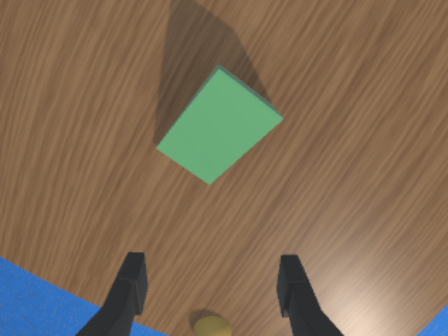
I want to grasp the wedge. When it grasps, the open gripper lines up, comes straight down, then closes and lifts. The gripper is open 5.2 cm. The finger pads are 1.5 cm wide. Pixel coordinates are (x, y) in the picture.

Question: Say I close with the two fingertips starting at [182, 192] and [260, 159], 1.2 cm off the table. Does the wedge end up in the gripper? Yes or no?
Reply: No
